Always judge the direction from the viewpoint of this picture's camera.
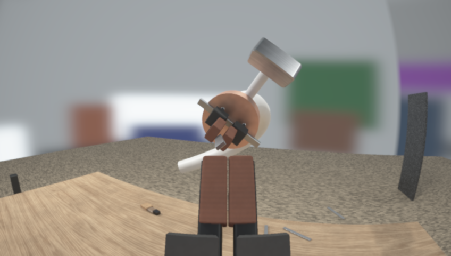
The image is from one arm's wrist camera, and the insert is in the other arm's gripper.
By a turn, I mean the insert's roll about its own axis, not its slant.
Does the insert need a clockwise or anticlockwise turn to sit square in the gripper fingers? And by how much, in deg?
Anticlockwise, 16°
